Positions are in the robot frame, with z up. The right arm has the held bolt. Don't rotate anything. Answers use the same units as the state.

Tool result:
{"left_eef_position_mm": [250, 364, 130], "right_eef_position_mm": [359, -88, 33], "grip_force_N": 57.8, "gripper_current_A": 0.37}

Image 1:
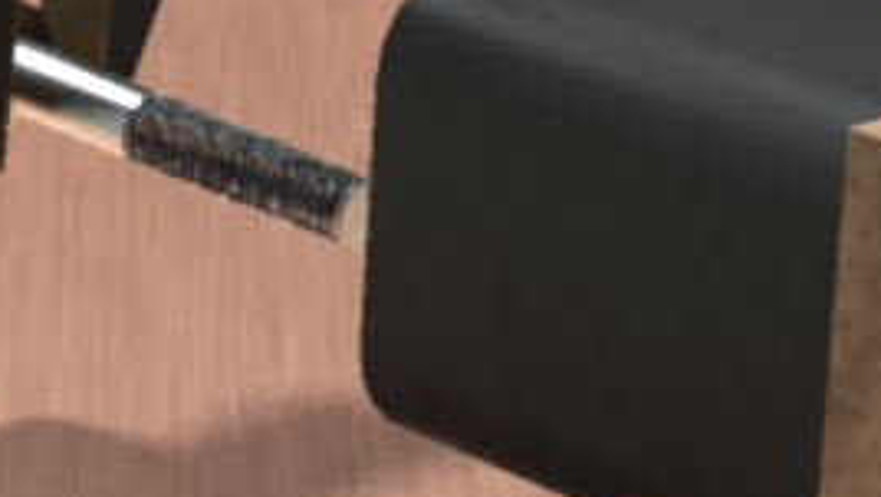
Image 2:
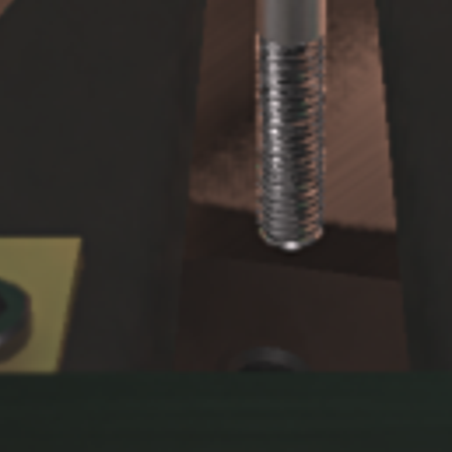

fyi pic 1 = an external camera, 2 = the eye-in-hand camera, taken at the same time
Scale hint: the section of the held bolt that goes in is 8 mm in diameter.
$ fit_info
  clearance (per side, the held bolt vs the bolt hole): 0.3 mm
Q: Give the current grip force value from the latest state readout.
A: 57.8 N
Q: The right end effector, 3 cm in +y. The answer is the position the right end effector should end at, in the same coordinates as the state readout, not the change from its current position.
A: [359, -58, 33]
